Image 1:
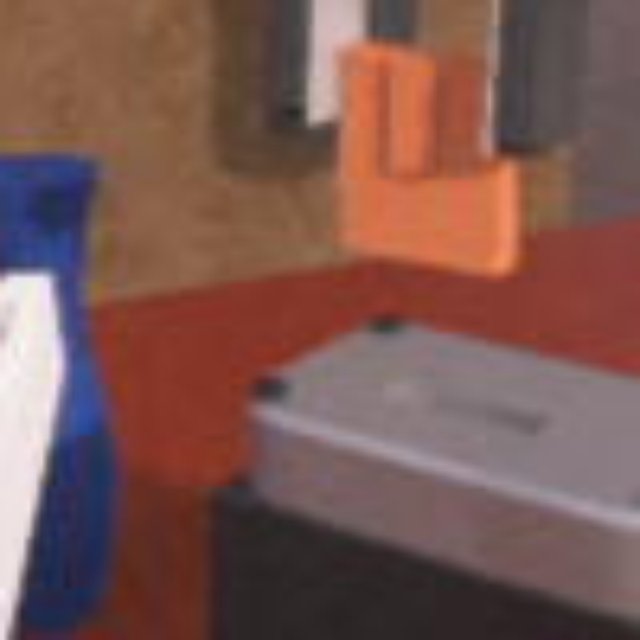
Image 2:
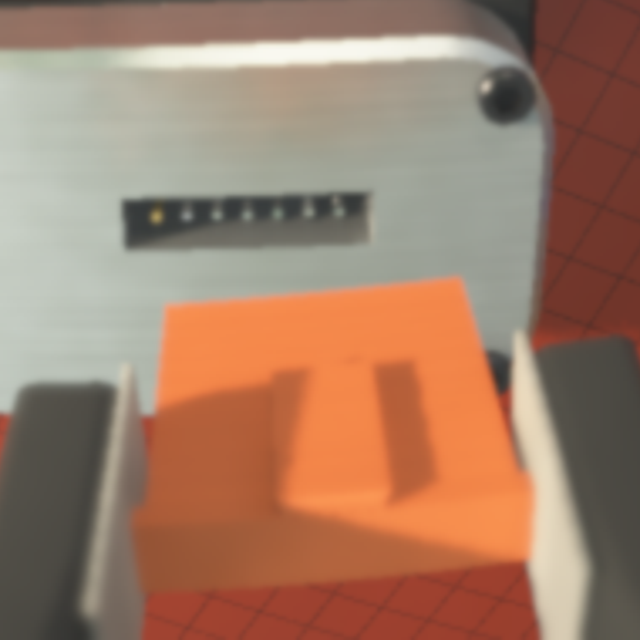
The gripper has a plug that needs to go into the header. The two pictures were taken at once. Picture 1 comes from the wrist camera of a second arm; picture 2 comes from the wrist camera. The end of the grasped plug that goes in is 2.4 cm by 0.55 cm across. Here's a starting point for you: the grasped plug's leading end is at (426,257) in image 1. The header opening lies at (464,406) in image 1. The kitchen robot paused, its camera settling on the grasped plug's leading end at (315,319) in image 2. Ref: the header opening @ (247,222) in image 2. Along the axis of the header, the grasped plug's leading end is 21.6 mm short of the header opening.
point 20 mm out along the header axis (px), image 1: (470,271)
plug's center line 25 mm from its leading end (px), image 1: (428,81)
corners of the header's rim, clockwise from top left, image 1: (379,393), (401,380), (552,420), (532,434)
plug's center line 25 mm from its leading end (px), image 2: (332,513)
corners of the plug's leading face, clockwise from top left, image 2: (165,303), (459,275), (460,331), (172,358)
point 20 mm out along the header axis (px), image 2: (247,337)
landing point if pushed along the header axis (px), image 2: (305,196)
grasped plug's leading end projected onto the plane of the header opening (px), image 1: (420,403)

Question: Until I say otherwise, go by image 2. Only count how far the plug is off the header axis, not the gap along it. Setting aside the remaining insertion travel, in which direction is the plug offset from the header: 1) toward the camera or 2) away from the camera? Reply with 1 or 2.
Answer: 1

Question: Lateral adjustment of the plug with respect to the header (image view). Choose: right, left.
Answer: Left

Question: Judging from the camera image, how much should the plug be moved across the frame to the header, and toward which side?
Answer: 5.6 mm toward the left

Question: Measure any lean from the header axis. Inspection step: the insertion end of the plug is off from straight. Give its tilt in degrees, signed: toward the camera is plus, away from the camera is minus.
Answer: -2°

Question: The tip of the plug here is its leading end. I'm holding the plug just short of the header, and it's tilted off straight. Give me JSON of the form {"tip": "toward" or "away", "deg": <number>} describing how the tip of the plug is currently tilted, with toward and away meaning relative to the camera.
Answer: {"tip": "away", "deg": 2}

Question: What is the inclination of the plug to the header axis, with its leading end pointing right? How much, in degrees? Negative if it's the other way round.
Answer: -1

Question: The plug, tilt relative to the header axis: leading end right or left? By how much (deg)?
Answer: left, 1°

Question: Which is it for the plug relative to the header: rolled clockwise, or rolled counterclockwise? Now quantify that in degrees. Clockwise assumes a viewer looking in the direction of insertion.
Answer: counterclockwise, 4°

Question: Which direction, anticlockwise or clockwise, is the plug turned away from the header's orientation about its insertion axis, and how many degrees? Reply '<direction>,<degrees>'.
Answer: anticlockwise,4

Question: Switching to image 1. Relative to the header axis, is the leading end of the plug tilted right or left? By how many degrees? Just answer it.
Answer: right, 1°
